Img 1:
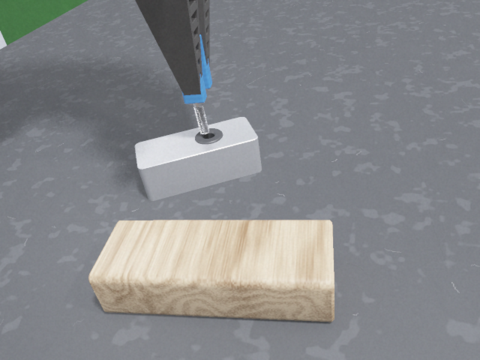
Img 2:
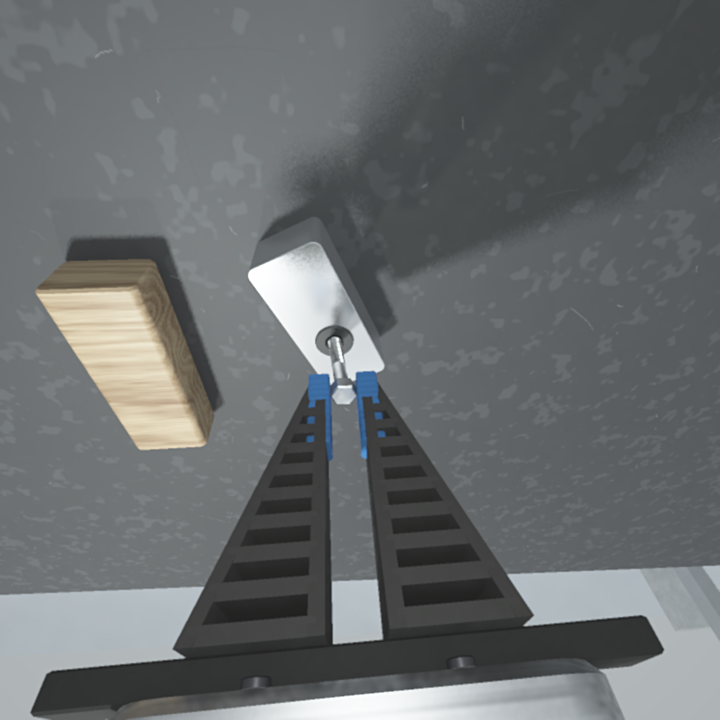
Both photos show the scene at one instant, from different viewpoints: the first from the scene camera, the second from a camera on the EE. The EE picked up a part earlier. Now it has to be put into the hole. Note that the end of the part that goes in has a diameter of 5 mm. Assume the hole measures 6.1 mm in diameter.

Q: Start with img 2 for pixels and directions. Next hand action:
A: Tilt the part's rear end 4.5 deg to the left and 3.9 deg away from the viewer, pivoting on its tip. Shift the part 1.7 mm away from the viewer. Then guide it straight in.

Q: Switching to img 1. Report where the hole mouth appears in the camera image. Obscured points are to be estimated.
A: [208, 135]

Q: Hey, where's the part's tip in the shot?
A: [204, 132]

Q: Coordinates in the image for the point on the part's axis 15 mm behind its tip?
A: [198, 105]

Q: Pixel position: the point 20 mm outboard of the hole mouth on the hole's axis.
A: [201, 100]

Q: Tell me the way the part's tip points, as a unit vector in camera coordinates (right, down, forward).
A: [0.19, 0.84, 0.51]

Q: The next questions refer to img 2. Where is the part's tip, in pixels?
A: [334, 342]

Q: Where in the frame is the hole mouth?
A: [334, 342]

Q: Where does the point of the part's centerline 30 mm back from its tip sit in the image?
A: [344, 396]

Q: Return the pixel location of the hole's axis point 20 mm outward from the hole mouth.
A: [335, 379]

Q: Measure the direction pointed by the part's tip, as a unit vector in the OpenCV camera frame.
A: [-0.15, -0.62, 0.77]

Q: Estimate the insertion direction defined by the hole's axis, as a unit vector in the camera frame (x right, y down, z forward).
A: [-0.08, -0.67, 0.73]

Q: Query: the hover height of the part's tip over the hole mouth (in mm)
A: 1.6 mm

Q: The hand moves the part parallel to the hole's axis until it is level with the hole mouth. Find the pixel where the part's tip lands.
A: [334, 339]

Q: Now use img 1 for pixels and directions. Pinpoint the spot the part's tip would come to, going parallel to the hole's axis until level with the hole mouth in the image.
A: [205, 135]

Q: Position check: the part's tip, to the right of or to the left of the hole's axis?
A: Left
